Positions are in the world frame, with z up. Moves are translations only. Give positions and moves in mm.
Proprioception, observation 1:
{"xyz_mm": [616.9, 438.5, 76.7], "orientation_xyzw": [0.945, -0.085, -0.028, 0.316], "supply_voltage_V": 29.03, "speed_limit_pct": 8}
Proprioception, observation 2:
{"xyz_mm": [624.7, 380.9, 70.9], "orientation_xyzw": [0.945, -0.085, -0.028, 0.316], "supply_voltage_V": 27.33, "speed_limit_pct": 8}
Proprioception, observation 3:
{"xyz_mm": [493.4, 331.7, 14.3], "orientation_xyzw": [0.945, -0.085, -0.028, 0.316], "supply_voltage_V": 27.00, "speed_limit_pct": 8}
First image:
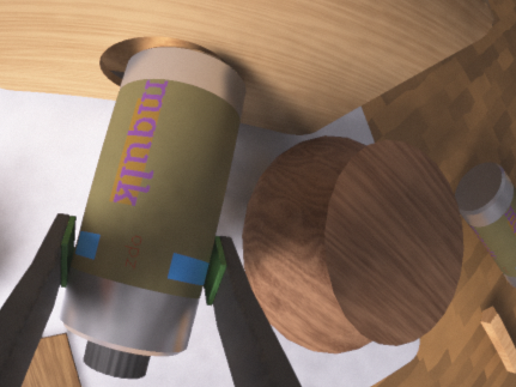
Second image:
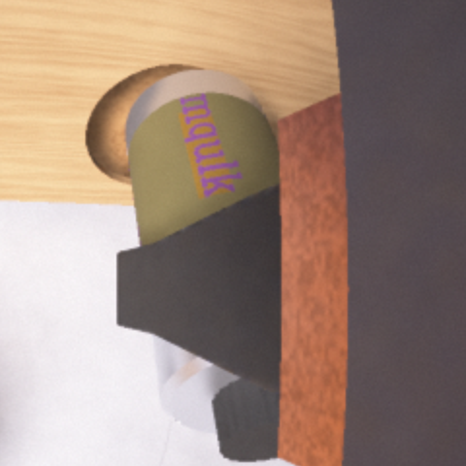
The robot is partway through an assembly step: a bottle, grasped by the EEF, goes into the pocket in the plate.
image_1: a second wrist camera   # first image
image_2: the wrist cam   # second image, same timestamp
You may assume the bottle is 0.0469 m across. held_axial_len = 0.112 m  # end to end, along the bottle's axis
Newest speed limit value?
8%
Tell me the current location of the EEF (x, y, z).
[493.4, 331.7, 14.3]
